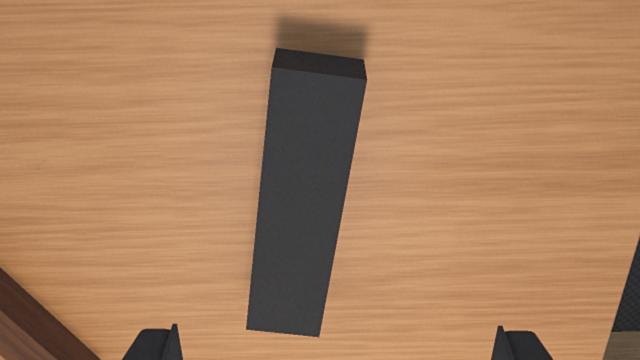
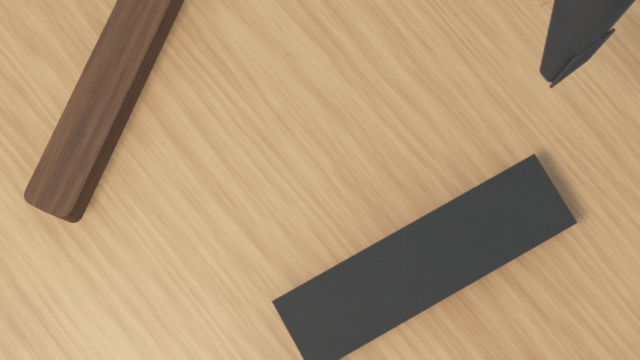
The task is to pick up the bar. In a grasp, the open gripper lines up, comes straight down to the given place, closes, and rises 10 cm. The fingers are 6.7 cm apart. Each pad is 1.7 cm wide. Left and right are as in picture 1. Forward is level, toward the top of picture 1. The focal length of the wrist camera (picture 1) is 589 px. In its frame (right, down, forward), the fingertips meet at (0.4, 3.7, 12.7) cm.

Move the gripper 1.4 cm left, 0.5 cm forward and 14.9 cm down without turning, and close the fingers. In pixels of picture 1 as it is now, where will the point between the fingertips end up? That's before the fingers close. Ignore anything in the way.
(298, 81)

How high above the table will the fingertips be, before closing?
0.9 cm

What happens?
It's held firmly, and lifts cleanly.

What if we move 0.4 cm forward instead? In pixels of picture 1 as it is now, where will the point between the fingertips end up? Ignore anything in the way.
(336, 339)

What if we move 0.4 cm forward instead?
(336, 337)

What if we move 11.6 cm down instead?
(331, 123)
